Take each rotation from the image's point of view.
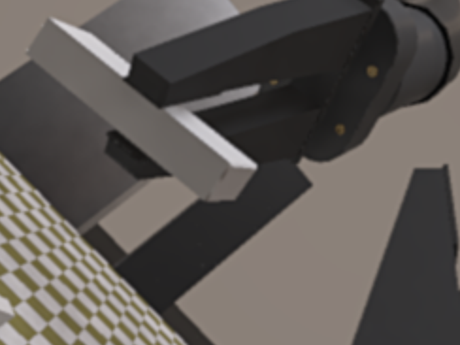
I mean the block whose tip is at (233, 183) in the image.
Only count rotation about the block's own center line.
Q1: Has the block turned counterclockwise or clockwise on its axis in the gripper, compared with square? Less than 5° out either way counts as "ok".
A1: clockwise
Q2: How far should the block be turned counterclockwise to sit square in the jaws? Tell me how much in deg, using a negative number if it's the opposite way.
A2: +23
